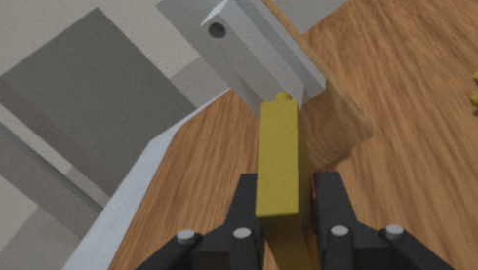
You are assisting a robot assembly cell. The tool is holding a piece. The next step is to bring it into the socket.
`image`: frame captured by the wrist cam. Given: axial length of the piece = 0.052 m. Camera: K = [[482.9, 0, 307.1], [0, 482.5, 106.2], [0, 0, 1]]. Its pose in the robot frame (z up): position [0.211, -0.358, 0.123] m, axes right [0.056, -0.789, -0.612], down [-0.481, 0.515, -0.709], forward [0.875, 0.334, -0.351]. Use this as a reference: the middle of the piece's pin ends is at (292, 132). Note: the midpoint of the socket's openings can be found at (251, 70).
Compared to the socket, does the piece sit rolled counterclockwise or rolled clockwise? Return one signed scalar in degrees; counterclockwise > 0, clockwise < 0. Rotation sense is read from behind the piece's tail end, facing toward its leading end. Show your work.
Across its leading end, its midline runs from (284, 133) to (299, 131)
Matched to the socket, that would run from (286, 135) to (297, 129)
So it's rolled about 31° clockwise
So: -31
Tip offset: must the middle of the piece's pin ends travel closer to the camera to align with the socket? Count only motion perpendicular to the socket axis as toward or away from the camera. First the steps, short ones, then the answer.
Leading end at (292, 132), socket at (251, 70)
Gap along the axis ≈ 19.6 mm
Pushed straight in, it lands at (295, 108)
Its miss has a component of 25.9 px farther from the camera
Scale that way ≈ 2.08 px/mm
Offset = 25.9 / 2.08 = 12.5 mm
So: Yes
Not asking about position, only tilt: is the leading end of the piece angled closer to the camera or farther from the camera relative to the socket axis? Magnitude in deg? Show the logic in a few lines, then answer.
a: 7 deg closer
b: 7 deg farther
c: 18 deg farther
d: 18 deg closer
Leading end at (292, 132)
50 mm back along its center line: (292, 251)
If it were straight, that would be at (278, 218)
The difference has a component of 36.1 px farther from the camera
At about 2.36 px/mm, that's 36.1 / 2.36 = 15.3 mm
Its tail end leans asin(15.3 / 50) = 18° that way, so its leading end points closer to the camera
So: d
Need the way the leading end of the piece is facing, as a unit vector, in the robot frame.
[0.94, -0.15, 0.31]
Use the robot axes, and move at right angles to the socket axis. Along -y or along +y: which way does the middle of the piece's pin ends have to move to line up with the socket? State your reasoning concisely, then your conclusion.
Move right ≈ -22.1 mm, along [0.00, -0.61, -0.79]
Move farther from the camera ≈ -12.4 mm, along [0.00, 0.79, -0.61]
y: -22.1 × -0.61 + -12.4 × 0.79 = 3.7 mm
So: +y
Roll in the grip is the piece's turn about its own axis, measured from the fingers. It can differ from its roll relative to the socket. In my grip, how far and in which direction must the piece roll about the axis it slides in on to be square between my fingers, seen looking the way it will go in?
9° clockwise
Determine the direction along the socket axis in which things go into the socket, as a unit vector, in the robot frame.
[1.00, 0.00, 0.00]
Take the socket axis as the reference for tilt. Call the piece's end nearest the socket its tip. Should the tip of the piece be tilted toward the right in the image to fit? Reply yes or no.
yes
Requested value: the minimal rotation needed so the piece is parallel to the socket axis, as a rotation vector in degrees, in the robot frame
[0, 18, 9]
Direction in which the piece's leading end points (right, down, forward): [-0.02, -0.75, 0.66]
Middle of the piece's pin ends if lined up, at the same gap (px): (243, 91)
